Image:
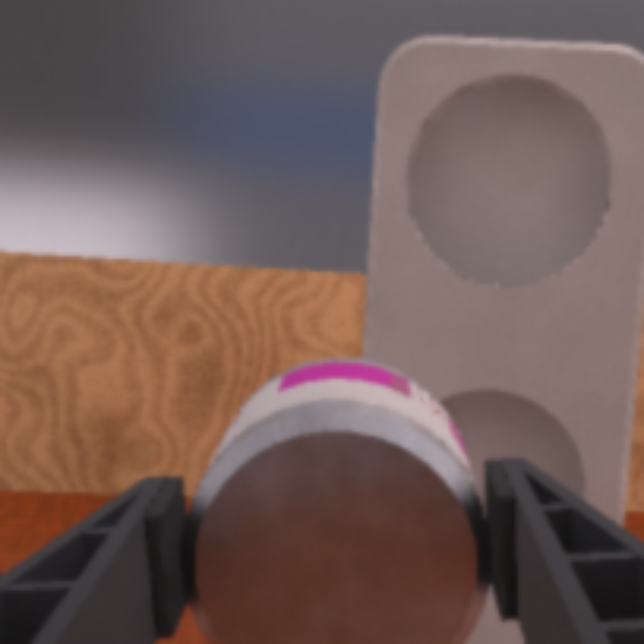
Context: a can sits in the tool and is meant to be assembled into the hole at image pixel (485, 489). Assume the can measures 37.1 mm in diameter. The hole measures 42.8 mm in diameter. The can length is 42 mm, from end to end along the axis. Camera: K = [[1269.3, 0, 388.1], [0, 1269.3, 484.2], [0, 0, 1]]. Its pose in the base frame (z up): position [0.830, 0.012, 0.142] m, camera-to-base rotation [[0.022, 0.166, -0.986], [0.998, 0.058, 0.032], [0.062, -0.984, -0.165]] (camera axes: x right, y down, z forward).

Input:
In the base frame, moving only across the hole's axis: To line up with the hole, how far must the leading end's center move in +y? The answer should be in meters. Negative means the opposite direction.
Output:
0.0198

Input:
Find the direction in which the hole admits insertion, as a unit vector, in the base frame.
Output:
[-0.99, 0.12, 0.00]

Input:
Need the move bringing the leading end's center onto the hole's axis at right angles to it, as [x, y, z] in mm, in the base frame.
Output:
[2.5, 19.8, -13.6]

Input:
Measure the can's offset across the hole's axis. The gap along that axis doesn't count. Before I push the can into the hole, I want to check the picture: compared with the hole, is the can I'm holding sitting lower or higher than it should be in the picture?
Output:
higher

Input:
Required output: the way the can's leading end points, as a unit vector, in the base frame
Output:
[-1.00, 0.00, 0.09]

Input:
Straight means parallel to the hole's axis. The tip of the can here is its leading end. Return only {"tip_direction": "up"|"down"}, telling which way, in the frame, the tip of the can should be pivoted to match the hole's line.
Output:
{"tip_direction": "down"}

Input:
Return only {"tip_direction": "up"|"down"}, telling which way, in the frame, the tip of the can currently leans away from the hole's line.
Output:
{"tip_direction": "up"}

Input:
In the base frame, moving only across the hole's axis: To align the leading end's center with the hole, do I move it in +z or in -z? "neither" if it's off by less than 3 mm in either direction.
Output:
-z
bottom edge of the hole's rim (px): [483, 586]
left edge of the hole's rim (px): [385, 487]
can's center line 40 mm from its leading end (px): [336, 563]
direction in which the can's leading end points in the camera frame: [-0.01, -0.25, 0.97]
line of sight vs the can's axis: 15°
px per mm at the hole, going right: 4.7

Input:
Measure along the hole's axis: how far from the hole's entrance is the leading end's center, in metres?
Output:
Hard to tell from nearly end-on: roughly 0.0600 to 0.0890 m. A look from the side would settle it.
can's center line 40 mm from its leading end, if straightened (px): [297, 530]
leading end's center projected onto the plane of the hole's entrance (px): [396, 419]
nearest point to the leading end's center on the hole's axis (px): [470, 579]
